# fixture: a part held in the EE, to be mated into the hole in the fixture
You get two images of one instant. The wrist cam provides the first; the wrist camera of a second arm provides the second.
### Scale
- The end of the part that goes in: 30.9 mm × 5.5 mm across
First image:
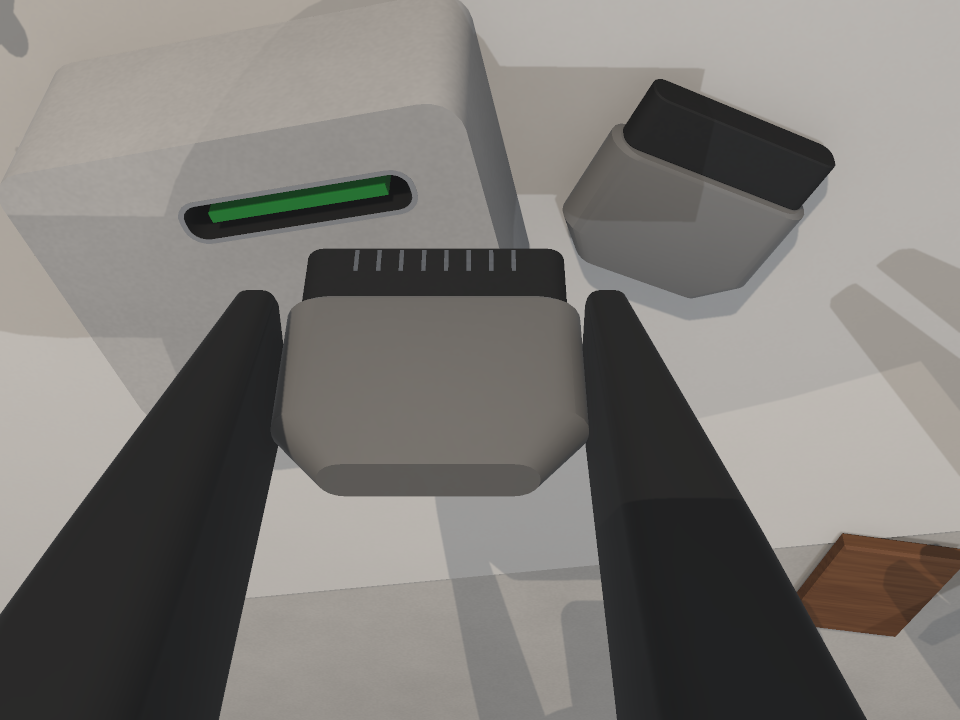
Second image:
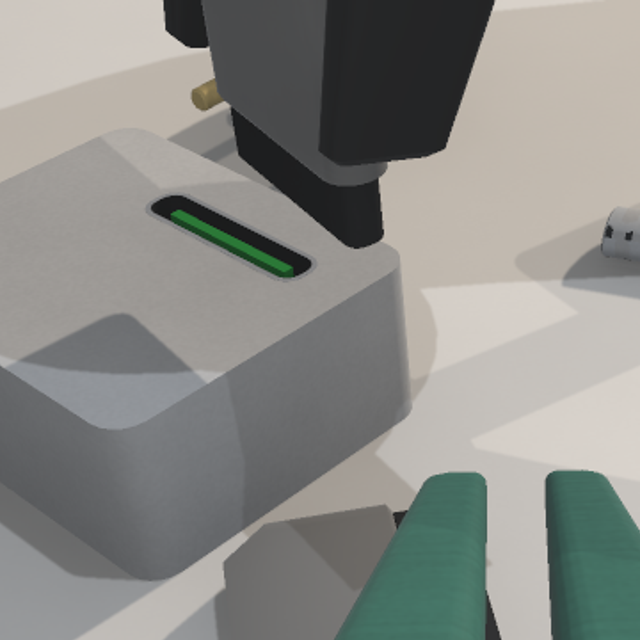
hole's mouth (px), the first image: [296, 208]
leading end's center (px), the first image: [436, 263]
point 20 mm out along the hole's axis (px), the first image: [274, 315]
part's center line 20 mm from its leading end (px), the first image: [431, 391]
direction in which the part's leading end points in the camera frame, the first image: [0.00, -0.75, 0.66]
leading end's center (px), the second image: [308, 193]
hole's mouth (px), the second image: [229, 235]
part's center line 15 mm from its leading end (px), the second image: [294, 87]
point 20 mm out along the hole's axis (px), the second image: [207, 106]
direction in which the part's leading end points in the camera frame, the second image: [0.03, 0.72, 0.69]
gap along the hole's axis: 14.2 mm
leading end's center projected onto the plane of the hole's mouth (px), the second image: [320, 285]
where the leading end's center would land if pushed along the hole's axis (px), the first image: [441, 189]
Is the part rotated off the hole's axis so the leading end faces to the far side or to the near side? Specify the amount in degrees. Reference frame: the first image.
1 degree to the near side
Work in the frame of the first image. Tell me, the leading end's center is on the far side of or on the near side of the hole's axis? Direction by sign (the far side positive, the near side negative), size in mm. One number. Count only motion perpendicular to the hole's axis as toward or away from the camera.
-7.0
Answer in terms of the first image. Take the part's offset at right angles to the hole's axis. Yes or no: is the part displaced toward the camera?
Yes
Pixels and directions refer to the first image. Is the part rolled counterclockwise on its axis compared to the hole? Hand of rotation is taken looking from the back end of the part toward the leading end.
no
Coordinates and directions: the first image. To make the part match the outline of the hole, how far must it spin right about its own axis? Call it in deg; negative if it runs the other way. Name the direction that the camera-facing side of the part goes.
-13
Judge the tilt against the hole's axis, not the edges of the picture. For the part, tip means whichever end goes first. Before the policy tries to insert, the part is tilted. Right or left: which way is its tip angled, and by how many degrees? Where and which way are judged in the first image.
Left, 2 degrees
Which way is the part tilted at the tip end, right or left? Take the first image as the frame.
Left
